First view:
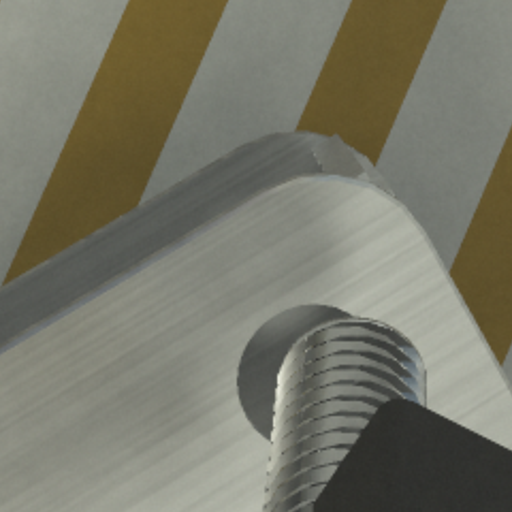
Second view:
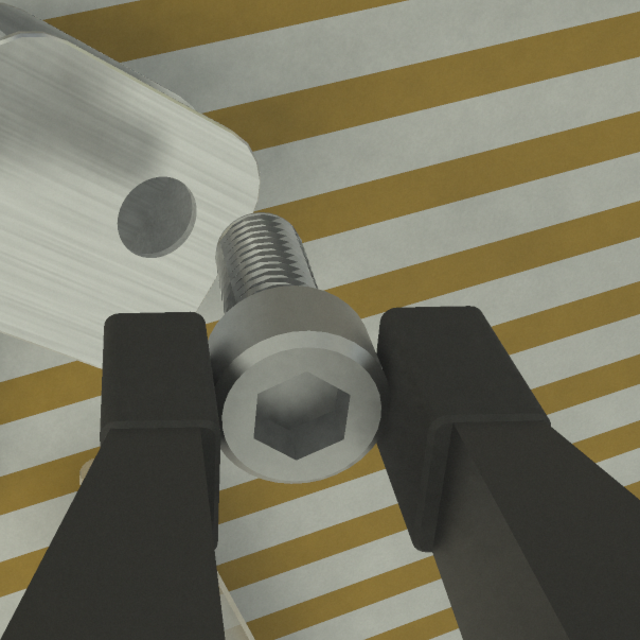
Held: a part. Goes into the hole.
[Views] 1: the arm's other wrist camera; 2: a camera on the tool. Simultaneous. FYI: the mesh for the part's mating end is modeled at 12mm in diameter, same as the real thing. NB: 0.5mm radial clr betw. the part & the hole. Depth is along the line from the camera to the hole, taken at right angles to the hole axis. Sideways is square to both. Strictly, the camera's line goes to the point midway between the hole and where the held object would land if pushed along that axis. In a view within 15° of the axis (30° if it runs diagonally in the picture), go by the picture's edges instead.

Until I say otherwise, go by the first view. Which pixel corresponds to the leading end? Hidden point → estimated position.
(353, 378)
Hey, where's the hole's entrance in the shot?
(310, 377)
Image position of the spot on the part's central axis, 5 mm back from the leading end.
(350, 416)
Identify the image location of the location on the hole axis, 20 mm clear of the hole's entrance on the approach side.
(340, 450)
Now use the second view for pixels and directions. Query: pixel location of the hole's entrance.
(157, 218)
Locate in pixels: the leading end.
(258, 251)
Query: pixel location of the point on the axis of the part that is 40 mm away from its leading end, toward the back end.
(299, 409)
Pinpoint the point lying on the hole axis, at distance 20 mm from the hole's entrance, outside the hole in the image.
(212, 269)
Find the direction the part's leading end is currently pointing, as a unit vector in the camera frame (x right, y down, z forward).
[0.01, -0.51, 0.86]
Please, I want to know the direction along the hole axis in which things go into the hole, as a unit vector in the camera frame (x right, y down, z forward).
[-0.34, -0.48, 0.81]
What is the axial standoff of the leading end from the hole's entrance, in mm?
22.0 mm
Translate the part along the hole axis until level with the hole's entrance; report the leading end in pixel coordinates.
(192, 197)
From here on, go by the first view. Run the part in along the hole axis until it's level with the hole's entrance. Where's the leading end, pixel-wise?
(318, 306)
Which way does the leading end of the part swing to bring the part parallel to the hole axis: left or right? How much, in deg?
Left, 16°
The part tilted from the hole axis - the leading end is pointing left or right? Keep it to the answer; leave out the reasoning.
Right
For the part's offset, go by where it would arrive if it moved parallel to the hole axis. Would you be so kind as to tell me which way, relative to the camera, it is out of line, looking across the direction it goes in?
Toward the camera
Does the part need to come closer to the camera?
No.
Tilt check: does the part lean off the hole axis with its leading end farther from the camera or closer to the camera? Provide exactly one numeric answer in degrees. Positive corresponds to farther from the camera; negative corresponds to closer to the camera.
-13
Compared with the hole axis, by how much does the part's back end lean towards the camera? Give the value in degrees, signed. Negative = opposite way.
-13
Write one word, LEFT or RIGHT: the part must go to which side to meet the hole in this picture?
LEFT
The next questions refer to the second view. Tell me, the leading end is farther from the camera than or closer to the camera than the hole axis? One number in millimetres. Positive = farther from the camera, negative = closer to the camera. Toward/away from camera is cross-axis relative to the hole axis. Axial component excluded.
+2.3
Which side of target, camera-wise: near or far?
Far.
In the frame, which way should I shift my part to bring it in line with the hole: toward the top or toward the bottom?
bottom
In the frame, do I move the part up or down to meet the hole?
down
